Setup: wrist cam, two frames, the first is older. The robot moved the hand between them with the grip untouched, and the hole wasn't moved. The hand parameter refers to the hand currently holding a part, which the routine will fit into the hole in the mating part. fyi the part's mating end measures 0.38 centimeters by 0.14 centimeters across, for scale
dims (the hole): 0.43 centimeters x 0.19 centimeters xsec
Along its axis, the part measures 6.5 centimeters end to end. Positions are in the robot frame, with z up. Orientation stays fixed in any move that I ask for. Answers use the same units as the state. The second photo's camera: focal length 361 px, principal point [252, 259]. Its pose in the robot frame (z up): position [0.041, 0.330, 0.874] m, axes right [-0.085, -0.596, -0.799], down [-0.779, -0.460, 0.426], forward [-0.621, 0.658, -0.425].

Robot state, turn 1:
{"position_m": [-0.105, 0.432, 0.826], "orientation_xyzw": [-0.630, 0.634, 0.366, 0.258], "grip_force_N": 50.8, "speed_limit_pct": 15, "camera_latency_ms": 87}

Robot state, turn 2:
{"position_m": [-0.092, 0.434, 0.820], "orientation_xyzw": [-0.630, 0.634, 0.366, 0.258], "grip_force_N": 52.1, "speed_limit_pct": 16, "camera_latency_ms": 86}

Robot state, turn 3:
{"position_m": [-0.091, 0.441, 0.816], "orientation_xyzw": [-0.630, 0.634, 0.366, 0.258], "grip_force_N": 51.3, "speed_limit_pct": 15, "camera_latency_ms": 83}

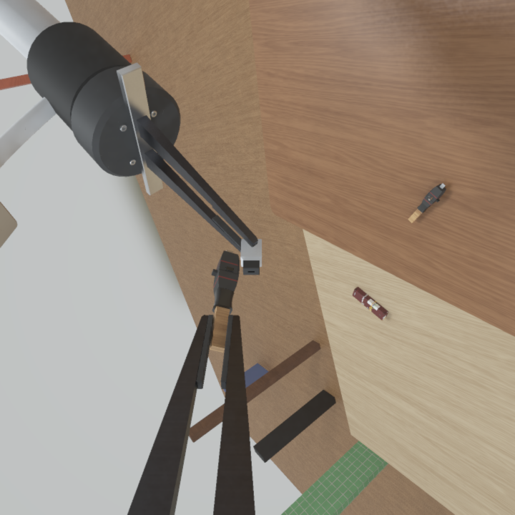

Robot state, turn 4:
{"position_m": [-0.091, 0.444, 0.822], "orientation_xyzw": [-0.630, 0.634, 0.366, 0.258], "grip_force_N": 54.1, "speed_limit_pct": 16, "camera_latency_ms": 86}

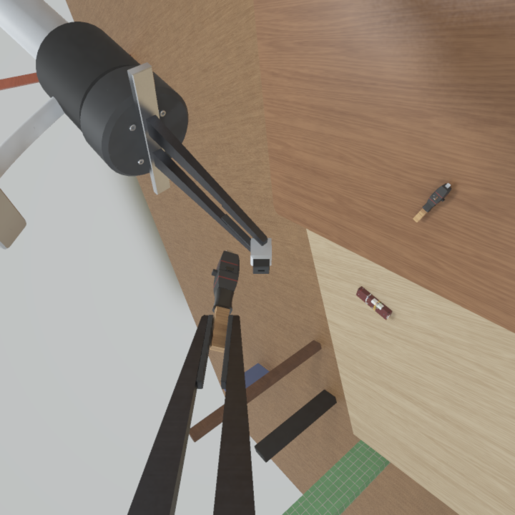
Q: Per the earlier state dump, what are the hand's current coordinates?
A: [-0.091, 0.444, 0.822]
